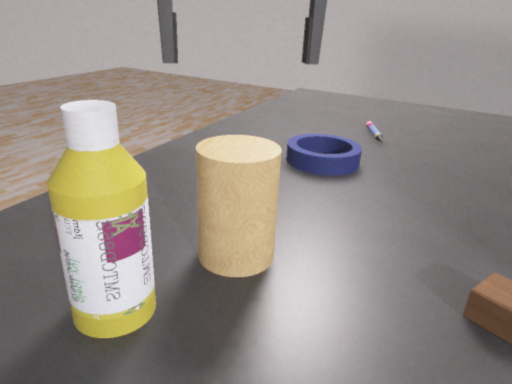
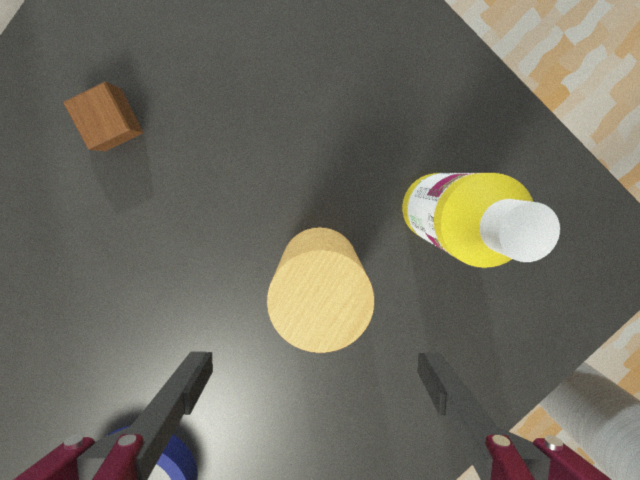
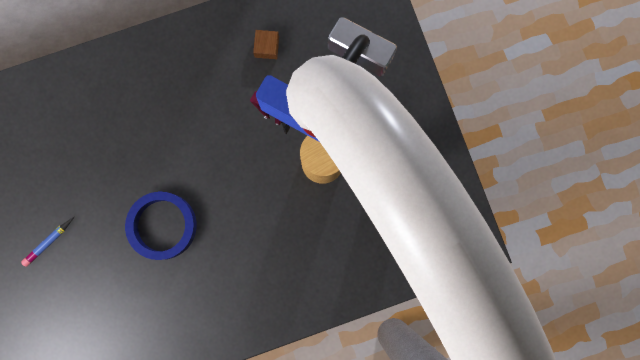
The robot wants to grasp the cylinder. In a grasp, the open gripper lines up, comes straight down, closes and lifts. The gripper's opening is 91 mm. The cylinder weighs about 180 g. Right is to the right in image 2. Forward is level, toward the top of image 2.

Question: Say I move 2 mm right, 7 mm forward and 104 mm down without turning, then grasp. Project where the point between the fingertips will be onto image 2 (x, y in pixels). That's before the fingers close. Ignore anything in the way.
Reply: [318, 281]

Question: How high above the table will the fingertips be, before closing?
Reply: 52 mm

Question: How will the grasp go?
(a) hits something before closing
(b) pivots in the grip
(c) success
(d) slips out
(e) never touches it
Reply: c

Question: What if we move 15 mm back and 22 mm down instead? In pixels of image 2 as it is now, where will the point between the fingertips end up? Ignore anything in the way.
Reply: [315, 368]

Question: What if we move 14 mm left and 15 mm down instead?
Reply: [286, 347]
